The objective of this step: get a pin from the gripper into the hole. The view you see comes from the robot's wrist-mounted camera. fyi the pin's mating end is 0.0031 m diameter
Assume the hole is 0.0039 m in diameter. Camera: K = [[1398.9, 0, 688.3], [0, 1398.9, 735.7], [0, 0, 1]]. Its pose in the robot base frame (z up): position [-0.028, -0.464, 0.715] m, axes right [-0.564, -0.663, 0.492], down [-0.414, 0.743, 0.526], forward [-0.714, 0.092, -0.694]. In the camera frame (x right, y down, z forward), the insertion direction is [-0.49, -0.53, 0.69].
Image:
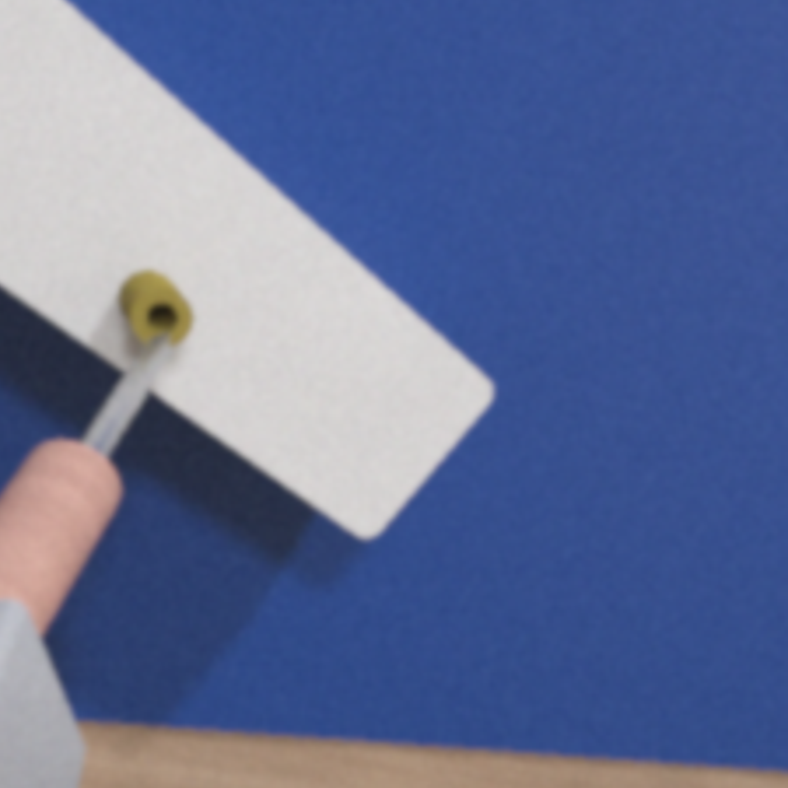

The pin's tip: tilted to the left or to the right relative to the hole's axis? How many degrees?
Right, 27°
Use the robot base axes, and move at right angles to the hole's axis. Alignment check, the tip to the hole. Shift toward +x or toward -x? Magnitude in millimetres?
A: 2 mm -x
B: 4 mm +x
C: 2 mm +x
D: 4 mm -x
C
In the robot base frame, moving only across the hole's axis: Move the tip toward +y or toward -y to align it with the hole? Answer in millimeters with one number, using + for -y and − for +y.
1
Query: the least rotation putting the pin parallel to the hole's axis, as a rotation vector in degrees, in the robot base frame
[22, -17, 0]
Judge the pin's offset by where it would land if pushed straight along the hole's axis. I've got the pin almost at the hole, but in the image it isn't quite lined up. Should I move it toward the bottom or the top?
top
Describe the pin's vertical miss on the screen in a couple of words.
Too far down
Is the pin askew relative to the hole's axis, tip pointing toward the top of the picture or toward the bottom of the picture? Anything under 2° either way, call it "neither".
neither
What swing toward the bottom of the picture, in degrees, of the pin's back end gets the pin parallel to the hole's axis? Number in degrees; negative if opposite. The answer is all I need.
-1
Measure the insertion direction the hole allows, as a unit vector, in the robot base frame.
[0.00, 0.00, -1.00]
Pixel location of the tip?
(167, 334)
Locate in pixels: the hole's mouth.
(162, 318)
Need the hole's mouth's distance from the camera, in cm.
19.6 cm
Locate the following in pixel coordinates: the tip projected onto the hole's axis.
(162, 318)
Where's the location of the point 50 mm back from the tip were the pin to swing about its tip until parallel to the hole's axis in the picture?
(282, 493)
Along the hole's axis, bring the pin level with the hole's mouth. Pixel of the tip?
(167, 333)
